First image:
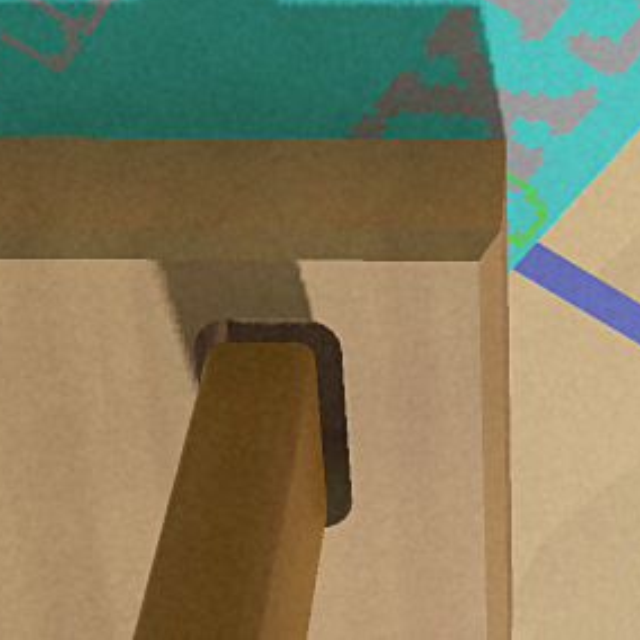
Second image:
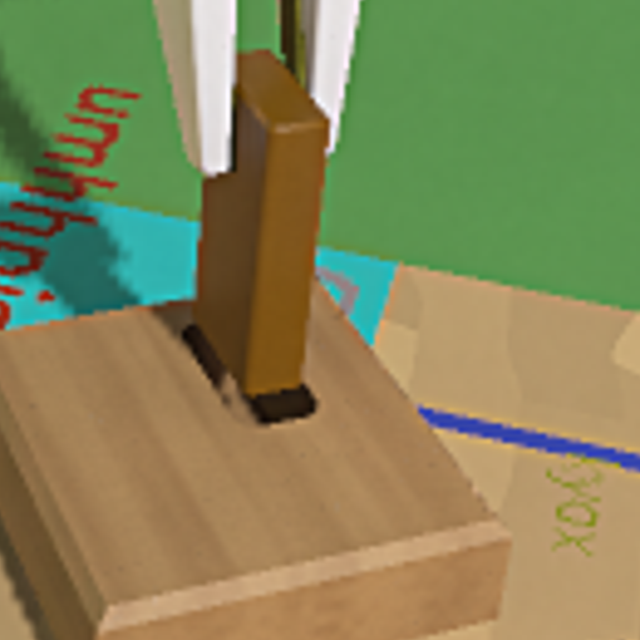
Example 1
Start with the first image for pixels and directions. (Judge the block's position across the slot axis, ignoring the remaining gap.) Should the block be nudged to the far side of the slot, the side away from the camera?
Yes
